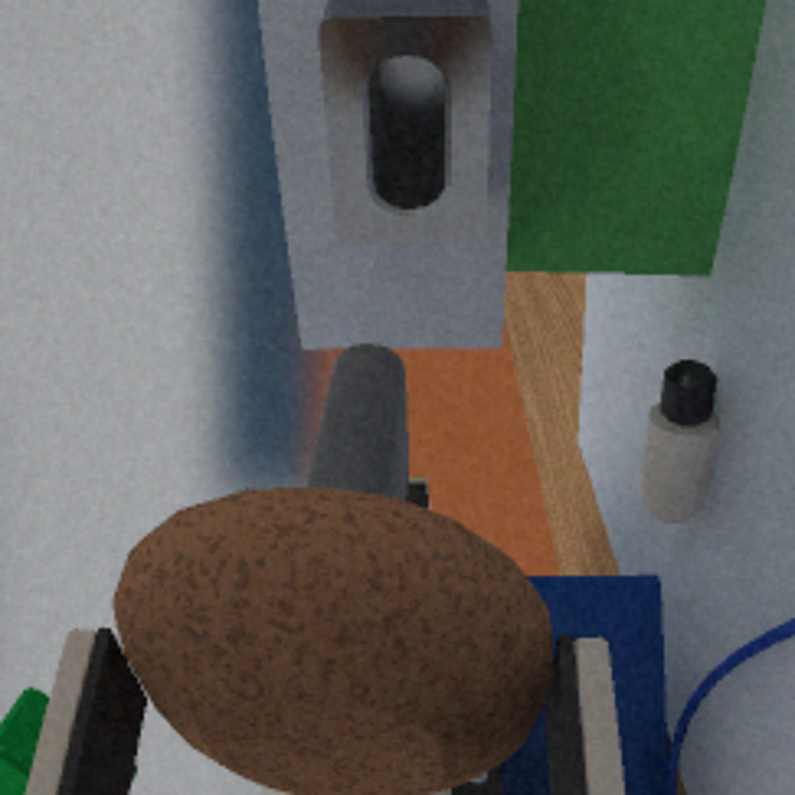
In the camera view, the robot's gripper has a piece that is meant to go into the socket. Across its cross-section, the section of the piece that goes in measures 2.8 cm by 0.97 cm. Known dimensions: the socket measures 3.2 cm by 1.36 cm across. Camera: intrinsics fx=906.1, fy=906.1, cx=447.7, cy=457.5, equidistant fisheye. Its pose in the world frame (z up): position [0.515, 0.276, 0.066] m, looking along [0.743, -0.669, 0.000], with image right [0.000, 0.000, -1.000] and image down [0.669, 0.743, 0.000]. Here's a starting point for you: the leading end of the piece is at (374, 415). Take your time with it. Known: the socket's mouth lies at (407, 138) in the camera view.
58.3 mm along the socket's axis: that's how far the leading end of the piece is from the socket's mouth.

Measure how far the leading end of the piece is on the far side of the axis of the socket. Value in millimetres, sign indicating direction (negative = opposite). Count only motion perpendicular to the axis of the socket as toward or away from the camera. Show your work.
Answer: Tip at (374, 415), socket at (407, 138)
Gap along the axis ≈ 58.3 mm
Pushed straight in, it lands at (393, 196)
Its miss has a component of 58.3 px away from the camera
Scale that way ≈ 4.63 px/mm
Offset = 58.3 / 4.63 = 12.6 mm
Answer: +12.6
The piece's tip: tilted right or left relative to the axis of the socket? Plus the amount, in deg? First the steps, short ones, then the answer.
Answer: Tip at (374, 415)
50 mm back along its center line: (321, 749)
If it were straight, that would be at (351, 749)
The difference has a component of 29.8 px left
At about 9.29 px/mm, that's 29.8 / 9.29 = 3.2 mm
Its rear end leans asin(3.2 / 50) = 4° that way, so its tip points right
Answer: right, 4°
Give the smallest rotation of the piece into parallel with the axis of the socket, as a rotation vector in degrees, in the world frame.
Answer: [-4, 0, 1]
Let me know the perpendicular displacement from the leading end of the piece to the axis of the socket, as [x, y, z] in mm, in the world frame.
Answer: [-12.3, 0.0, -3.0]
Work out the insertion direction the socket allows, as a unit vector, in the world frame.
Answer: [0.00, -1.00, 0.00]
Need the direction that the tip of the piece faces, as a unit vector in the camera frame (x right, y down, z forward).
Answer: [0.07, -0.75, 0.66]
